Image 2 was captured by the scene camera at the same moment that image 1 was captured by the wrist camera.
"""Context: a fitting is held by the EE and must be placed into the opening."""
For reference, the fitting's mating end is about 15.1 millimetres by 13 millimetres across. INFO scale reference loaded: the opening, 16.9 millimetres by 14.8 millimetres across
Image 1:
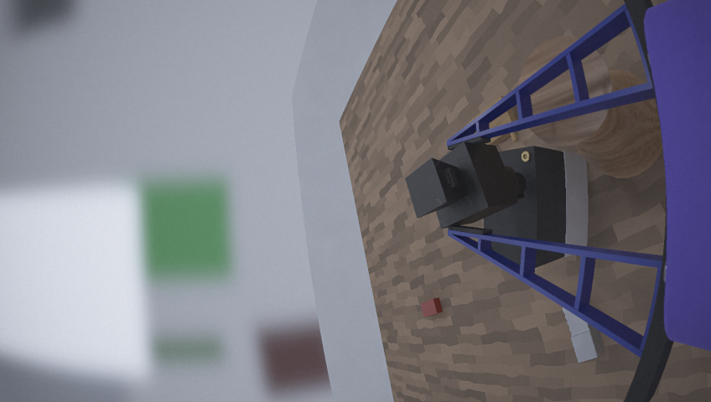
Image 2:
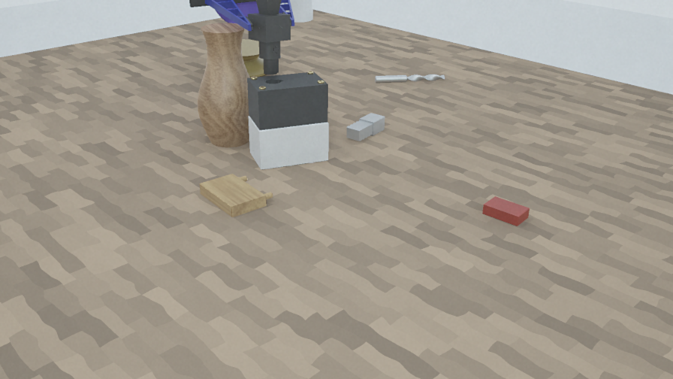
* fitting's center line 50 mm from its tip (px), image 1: (460, 187)
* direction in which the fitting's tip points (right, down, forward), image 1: [0.88, -0.07, 0.46]
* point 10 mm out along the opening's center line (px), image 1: (501, 184)
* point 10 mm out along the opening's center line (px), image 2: (272, 71)
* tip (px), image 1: (517, 183)
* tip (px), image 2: (270, 73)
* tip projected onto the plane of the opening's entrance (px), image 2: (270, 78)
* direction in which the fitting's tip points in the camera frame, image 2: [-0.01, 0.94, 0.35]

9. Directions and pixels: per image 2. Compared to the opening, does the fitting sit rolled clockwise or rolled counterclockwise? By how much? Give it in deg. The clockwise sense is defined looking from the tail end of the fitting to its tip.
counterclockwise, 21 degrees
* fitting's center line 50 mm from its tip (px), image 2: (269, 19)
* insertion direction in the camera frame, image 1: [0.93, -0.03, 0.37]

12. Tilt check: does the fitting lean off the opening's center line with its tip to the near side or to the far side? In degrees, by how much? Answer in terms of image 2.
near side, 6 degrees

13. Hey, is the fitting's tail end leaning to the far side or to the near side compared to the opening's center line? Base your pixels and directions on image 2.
far side
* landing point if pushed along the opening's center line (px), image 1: (522, 184)
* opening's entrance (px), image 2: (272, 81)

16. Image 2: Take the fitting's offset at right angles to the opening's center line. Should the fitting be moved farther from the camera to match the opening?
No

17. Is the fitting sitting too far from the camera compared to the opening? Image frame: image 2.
Yes
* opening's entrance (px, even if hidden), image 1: (512, 184)
